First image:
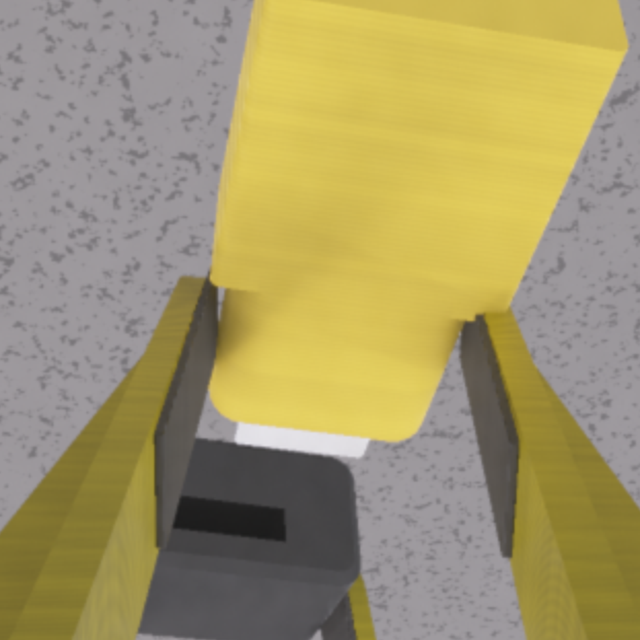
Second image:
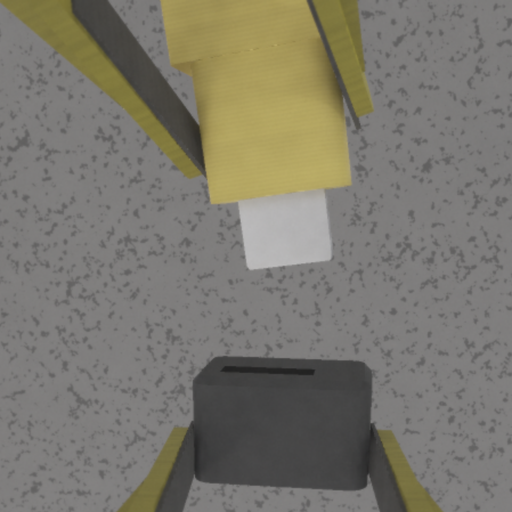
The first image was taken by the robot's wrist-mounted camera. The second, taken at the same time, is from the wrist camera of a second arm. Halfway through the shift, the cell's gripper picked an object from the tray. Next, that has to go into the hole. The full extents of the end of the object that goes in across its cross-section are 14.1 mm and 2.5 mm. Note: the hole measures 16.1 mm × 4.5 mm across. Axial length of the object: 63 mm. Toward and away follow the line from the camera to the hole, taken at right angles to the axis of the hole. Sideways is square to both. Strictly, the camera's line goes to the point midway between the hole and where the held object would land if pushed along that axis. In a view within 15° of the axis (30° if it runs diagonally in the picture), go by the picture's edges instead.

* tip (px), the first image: [298, 441]
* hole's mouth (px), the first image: [220, 517]
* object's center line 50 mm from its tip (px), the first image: [405, 99]
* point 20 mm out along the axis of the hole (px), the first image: [271, 425]
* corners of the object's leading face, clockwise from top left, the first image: [238, 424], [358, 439], [358, 457], [237, 443]
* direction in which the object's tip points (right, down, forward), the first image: [-0.19, 0.67, 0.72]
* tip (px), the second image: [290, 264]
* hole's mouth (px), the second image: [268, 370]
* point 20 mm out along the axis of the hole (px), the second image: [268, 252]
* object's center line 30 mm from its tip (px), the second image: [265, 67]
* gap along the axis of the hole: 1.81 cm
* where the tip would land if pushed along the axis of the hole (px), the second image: [288, 371]
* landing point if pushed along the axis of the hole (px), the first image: [250, 522]
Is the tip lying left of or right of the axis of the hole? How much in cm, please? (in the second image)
right, 0.36 cm
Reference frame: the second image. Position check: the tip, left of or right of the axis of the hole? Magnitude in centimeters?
right, 0.36 cm
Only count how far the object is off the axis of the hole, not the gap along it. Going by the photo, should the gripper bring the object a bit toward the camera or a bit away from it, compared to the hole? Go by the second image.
A bit away from the camera, 0.7 mm.
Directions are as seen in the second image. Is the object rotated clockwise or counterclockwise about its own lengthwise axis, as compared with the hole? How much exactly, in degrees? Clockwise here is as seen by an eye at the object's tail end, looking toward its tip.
clockwise, 4.1°
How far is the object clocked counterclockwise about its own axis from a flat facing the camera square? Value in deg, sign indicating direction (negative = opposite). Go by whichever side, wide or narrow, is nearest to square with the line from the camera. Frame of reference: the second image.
-10.4
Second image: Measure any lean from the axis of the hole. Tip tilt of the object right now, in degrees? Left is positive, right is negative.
-8.1°
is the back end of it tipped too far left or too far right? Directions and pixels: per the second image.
left
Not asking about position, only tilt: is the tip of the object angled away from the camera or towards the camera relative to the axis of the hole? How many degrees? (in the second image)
towards, 1.5°
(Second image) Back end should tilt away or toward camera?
toward
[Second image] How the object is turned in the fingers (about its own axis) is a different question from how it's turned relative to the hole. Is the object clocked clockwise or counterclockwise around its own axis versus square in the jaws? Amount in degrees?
counterclockwise, 0.7°
